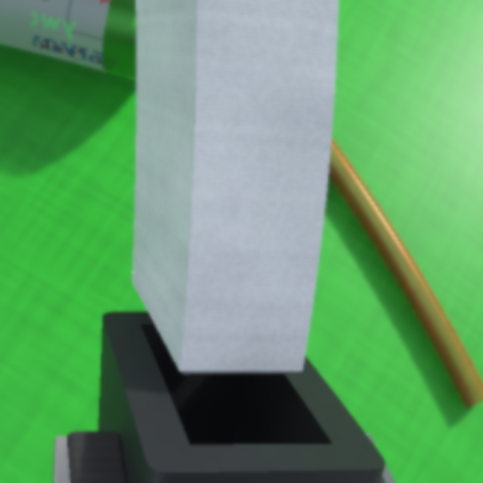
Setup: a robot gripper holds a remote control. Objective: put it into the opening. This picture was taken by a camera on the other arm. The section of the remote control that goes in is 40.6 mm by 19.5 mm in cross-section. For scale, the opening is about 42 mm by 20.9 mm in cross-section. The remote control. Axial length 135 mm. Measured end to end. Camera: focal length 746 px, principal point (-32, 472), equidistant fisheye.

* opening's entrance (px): (225, 375)
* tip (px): (207, 325)
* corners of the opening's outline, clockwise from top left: (140, 324), (249, 325), (332, 443), (189, 445)
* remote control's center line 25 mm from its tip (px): (218, 182)
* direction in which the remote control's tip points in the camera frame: [0.05, 0.84, 0.54]
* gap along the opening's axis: 3.1 mm
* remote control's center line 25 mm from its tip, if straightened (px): (218, 182)
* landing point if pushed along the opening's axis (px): (205, 341)

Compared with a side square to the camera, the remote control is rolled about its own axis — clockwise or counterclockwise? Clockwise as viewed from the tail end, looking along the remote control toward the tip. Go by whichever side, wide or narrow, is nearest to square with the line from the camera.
counterclockwise

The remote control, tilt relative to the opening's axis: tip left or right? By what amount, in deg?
0.1° right

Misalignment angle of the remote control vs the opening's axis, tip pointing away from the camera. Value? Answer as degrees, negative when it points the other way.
-0.5

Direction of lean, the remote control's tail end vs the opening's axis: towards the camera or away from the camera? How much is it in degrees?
0.5° away

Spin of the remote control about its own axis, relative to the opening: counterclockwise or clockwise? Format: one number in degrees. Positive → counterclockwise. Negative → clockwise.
1.1

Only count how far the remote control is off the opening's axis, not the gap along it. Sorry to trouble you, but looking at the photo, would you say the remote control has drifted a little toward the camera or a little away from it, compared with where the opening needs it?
away

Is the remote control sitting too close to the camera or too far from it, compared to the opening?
Too far
